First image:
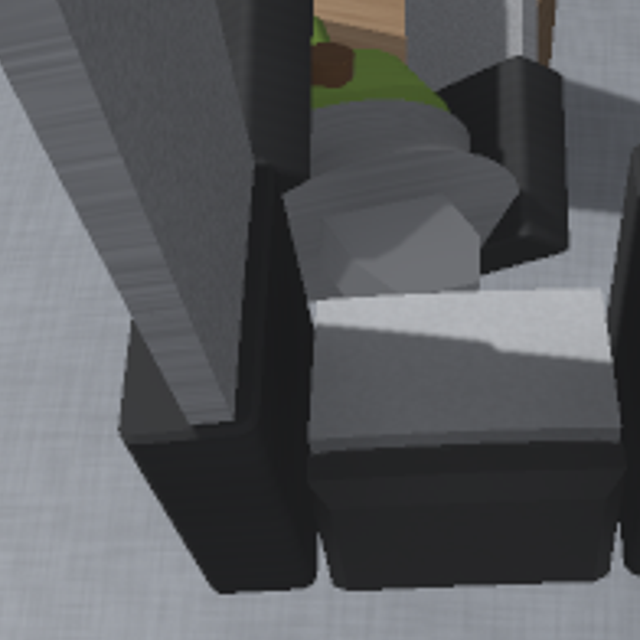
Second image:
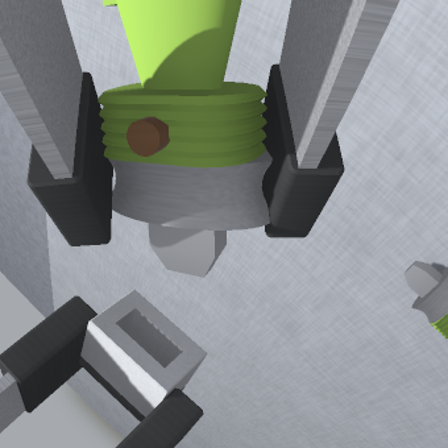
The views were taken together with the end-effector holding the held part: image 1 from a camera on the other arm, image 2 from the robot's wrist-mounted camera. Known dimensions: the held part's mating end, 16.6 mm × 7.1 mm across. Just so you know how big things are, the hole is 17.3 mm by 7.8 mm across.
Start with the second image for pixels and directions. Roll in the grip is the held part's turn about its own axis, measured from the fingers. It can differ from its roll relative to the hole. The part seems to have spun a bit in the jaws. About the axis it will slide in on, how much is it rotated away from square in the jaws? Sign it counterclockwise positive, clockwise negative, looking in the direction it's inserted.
-26.8°
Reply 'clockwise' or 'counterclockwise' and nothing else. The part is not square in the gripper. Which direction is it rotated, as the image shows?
clockwise
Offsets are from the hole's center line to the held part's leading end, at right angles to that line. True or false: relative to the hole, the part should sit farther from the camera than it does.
False
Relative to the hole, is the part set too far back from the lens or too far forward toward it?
Too far back from the lens, 10.6 mm.
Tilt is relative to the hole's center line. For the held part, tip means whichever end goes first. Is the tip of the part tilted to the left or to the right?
The tip is tilted to the right.
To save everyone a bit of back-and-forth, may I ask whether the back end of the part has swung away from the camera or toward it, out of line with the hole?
Away
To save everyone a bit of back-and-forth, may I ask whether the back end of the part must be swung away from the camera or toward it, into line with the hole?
Toward
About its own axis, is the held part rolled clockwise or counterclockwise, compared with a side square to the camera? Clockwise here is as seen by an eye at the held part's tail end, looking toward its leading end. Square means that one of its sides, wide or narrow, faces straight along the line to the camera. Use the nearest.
Clockwise
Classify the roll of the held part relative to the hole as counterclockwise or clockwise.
Counterclockwise
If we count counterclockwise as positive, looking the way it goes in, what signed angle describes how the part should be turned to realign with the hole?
-10.4°
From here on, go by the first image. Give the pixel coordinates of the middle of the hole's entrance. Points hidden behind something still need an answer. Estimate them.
[461, 350]
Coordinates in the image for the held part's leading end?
[441, 303]
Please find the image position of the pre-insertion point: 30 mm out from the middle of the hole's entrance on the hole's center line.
[453, 170]
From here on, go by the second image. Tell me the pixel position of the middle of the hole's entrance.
[149, 337]
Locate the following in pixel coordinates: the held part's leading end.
[188, 269]
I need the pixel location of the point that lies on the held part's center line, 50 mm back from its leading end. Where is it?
[179, 56]
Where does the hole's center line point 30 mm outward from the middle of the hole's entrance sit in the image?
[185, 258]
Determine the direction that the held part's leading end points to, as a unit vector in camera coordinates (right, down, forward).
[0.04, 0.80, 0.60]
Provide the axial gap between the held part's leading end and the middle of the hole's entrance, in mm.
17.5 mm
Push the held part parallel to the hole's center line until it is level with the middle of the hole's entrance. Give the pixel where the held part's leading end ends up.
[168, 311]
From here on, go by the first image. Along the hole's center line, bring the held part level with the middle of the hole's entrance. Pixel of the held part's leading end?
[444, 415]
